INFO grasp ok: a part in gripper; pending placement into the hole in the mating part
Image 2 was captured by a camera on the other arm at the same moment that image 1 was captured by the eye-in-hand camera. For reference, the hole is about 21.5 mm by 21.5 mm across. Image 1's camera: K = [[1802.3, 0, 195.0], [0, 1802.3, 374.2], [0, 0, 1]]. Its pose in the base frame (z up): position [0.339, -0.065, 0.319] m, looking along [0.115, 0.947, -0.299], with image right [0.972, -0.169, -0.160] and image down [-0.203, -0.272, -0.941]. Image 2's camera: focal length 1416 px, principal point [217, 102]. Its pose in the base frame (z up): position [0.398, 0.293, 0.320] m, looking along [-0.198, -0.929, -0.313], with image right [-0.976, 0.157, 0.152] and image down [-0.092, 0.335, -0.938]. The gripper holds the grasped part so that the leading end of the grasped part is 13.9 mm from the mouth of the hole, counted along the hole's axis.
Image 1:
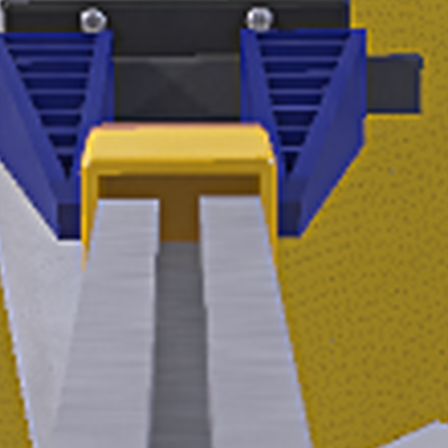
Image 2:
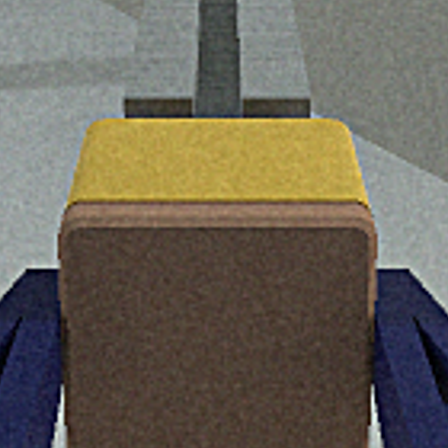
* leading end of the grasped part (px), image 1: [180, 276]
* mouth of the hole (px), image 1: [179, 253]
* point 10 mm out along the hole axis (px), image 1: [180, 272]
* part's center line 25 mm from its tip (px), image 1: [180, 333]
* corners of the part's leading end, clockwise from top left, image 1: [98, 199], [260, 197], [259, 352], [102, 353]
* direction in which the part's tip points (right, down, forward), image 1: [-0.01, -0.31, 0.95]
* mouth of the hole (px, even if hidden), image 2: [217, 240]
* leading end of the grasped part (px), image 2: [217, 185]
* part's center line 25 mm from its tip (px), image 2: [217, 112]
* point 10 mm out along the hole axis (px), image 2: [217, 202]
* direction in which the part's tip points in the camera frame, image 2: [0.00, 0.31, -0.95]
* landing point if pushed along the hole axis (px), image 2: [217, 236]
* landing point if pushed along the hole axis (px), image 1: [179, 250]
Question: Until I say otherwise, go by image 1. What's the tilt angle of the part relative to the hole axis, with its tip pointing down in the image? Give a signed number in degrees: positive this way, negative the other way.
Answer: 0
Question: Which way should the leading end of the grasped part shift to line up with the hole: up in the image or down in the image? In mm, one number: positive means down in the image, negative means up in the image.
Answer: 0
